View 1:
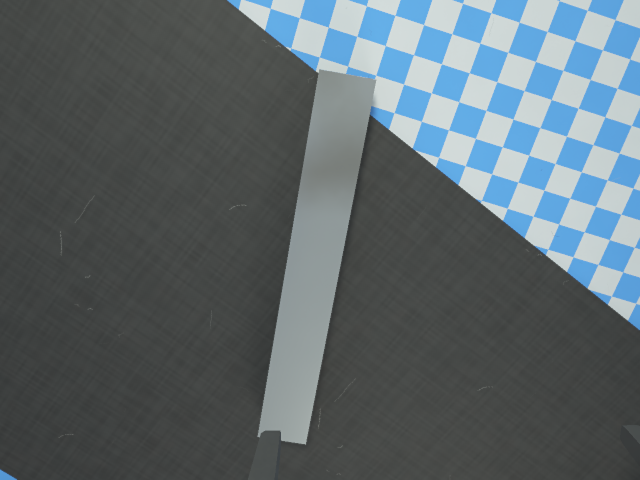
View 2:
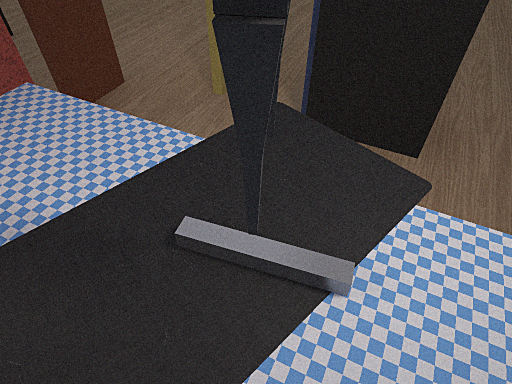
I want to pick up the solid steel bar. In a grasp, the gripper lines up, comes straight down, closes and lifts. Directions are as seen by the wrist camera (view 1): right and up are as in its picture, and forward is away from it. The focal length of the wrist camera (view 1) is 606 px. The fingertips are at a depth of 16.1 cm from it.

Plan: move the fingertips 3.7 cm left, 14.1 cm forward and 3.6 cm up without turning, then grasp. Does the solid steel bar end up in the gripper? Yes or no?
Yes

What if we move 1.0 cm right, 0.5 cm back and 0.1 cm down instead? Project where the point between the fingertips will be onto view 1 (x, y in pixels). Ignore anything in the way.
(495, 444)

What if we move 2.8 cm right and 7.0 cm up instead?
(554, 171)

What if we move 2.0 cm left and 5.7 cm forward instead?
(360, 383)
